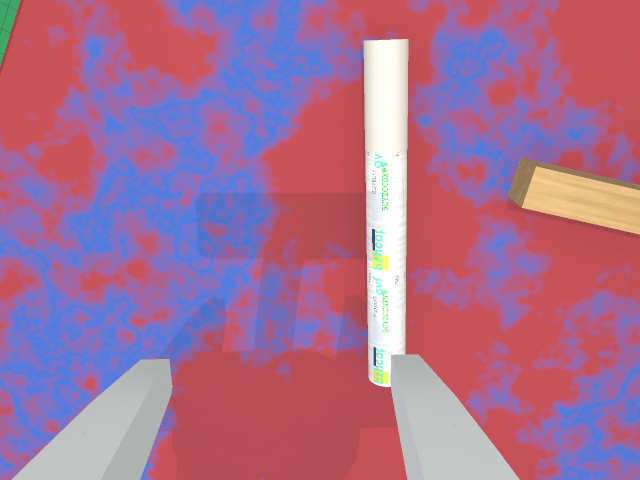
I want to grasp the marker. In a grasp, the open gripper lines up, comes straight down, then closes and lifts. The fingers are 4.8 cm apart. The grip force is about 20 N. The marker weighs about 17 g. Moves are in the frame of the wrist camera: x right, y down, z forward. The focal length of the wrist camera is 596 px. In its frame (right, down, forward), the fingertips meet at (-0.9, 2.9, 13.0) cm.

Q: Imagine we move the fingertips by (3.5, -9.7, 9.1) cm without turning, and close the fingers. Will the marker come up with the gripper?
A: Yes.

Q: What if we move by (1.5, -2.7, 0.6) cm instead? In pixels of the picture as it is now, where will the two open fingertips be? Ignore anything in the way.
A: (244, 249) and (455, 244)

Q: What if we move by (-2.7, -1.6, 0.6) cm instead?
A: (59, 298) and (269, 294)

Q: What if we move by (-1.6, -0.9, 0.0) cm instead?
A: (96, 331) and (316, 327)

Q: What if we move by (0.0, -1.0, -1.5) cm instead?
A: (150, 340) and (400, 335)

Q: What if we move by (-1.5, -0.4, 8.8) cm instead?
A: (189, 309) and (320, 306)

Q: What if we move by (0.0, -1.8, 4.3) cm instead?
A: (207, 277) and (373, 274)

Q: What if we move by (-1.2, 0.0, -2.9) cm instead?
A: (55, 411) and (338, 406)

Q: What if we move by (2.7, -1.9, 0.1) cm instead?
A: (293, 283) and (511, 279)
